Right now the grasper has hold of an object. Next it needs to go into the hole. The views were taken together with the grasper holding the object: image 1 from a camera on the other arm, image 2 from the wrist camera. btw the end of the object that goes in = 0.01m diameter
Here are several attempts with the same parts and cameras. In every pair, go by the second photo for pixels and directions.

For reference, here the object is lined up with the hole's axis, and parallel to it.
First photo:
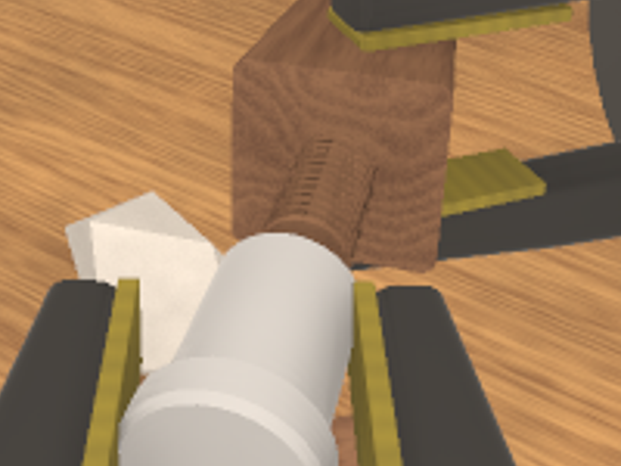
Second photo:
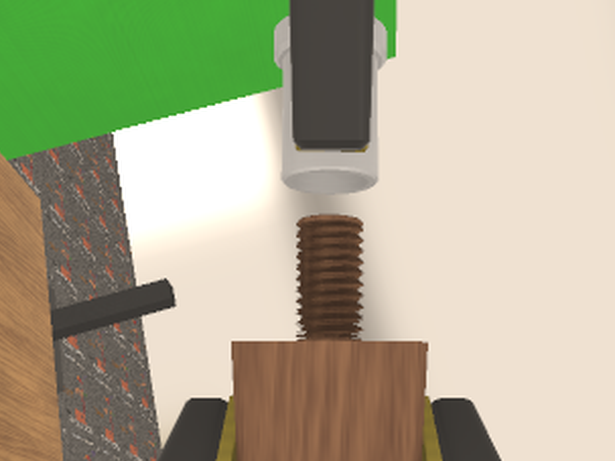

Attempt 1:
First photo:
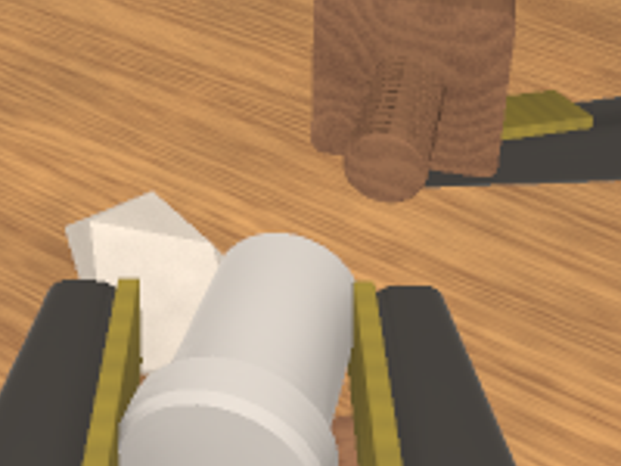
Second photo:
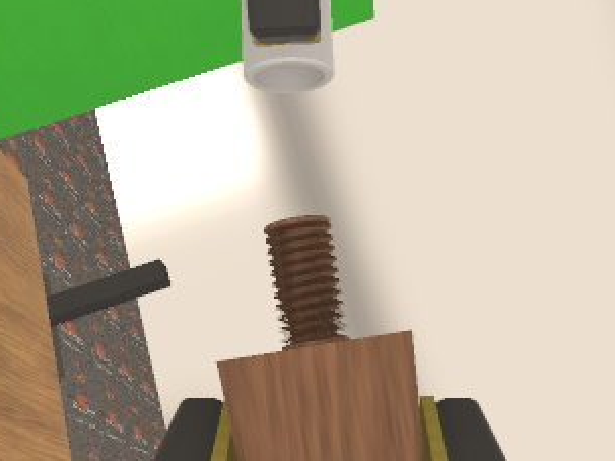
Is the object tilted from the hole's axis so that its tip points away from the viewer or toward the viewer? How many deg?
Away, 1 degree
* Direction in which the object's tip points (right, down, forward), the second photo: [-0.16, -0.97, 0.16]
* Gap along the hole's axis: 24.1 mm

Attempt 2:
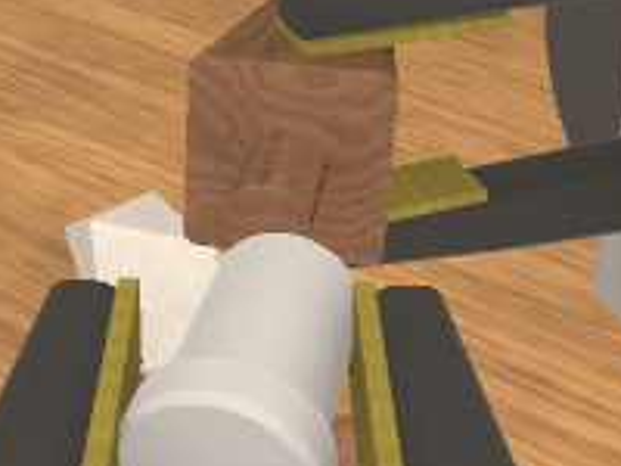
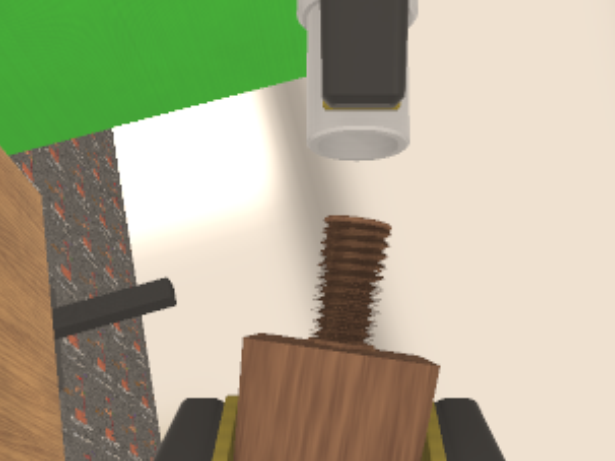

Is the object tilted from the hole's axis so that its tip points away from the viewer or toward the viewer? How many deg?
Toward, 5 degrees
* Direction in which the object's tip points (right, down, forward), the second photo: [0.14, -0.98, 0.11]
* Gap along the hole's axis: 9.5 mm

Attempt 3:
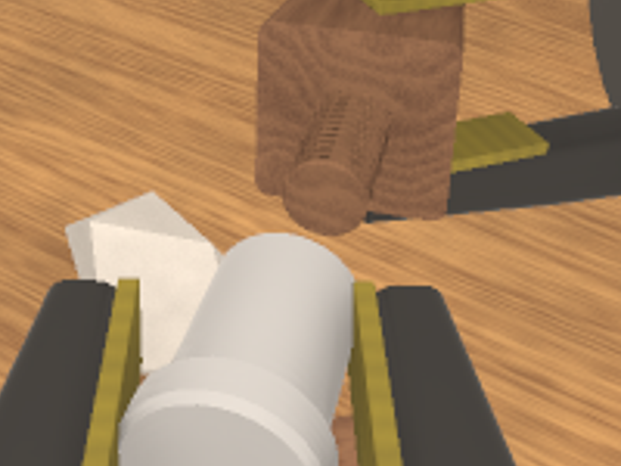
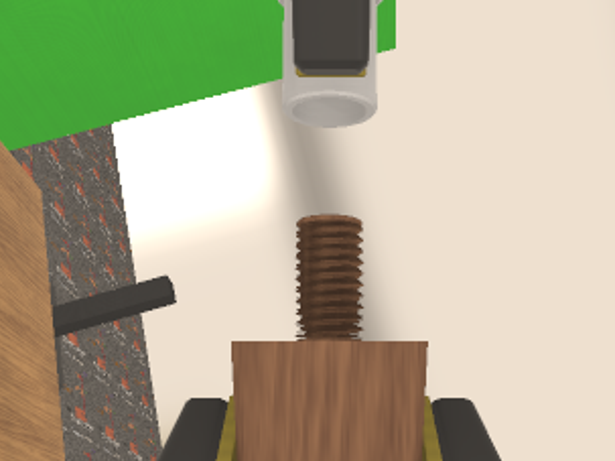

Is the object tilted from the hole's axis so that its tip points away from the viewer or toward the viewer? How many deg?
0 degrees
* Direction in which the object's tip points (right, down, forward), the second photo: [0.00, -0.98, 0.20]
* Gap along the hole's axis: 16.8 mm

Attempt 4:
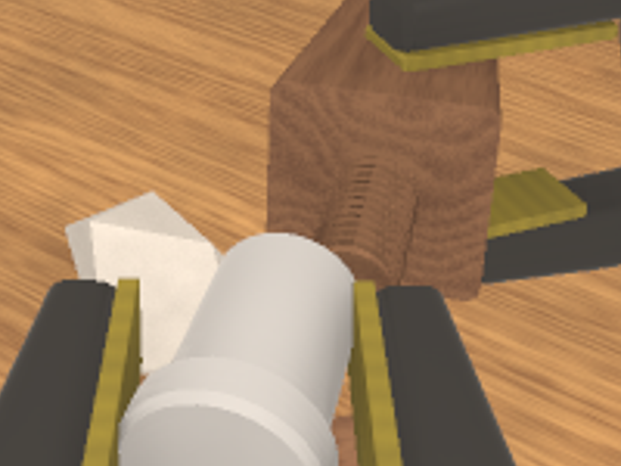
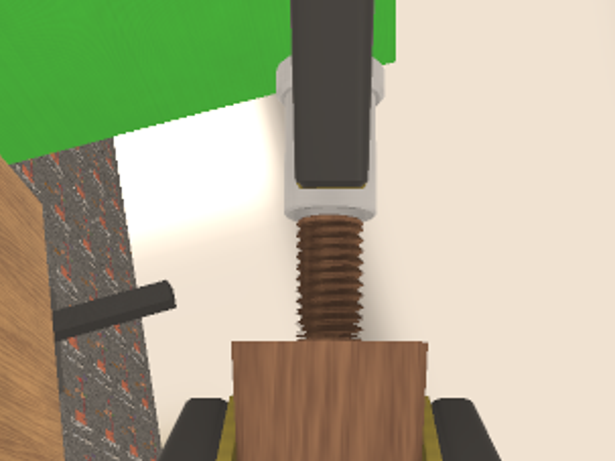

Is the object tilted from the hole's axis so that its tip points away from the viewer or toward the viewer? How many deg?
0 degrees
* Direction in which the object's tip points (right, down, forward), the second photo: [0.00, -0.98, 0.19]
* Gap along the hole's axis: 2.0 mm
